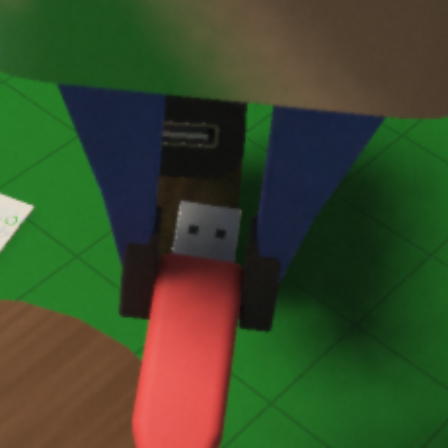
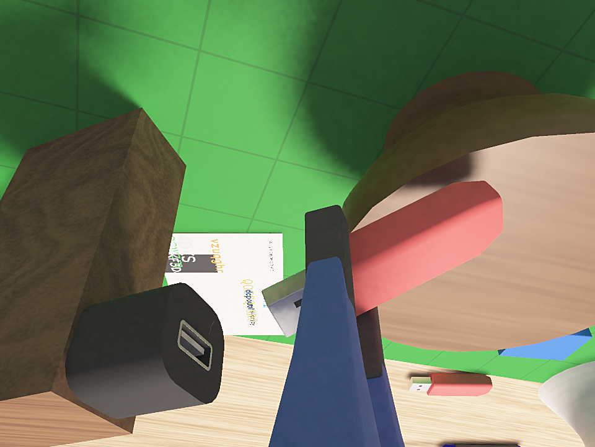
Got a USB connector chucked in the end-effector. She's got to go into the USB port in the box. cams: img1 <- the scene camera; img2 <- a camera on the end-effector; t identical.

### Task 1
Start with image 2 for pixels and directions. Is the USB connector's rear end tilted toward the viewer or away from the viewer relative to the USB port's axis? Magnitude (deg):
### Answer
away, 16°
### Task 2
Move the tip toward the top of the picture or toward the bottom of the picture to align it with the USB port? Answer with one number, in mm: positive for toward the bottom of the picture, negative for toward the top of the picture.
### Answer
3.0
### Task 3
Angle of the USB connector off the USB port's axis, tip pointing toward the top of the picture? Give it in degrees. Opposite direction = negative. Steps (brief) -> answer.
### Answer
Tip at (273, 314)
30 mm back along its center line: (406, 249)
If it were straight, that would be at (422, 283)
The difference has a component of 38.8 px toward the top of the picture
At about 5.2 px/mm, that's 38.8 / 5.2 = 7.5 mm
Its rear end leans asin(7.5 / 30) = 14° that way, so its tip points toward the bottom of the picture
So: -14
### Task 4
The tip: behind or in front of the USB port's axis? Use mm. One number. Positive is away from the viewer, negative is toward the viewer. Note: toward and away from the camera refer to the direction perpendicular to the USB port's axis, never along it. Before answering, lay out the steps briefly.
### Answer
Image 2: tip at (273, 314), USB port at (195, 345)
Image 1: tip at (210, 209), USB port at (184, 134)
Let g be the gap along the axis, d the offset away from image 2's camera, and s the offset downward in image 2
s ≈ -3.0 mm
In image 2 it looks 16.0 mm out along the axis: 0.87 g + 0.5 d + 0.01 s = 16.0
In image 1 it looks 5.9 mm across the axis (right is positive): -0.84 d - 0.54 s = 5.9
Solving: g = 21.4 mm, d = -5.1 mm
So: -5.1
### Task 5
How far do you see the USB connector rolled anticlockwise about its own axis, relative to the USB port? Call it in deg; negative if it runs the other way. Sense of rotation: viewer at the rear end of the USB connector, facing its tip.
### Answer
-2
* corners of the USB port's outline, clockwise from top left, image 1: (154, 123), (215, 127), (214, 145), (154, 141)
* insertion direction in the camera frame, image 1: [0.04, -0.59, 0.81]
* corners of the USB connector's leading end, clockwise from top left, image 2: (260, 290), (279, 322), (286, 338), (267, 306)
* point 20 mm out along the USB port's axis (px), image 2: (278, 328)
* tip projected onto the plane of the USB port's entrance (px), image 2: (181, 334)
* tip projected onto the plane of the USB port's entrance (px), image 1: (213, 135)
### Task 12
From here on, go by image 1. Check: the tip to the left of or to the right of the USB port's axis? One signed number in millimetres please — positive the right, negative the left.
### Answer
5.9
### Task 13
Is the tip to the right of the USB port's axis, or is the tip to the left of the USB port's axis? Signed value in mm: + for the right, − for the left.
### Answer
5.9
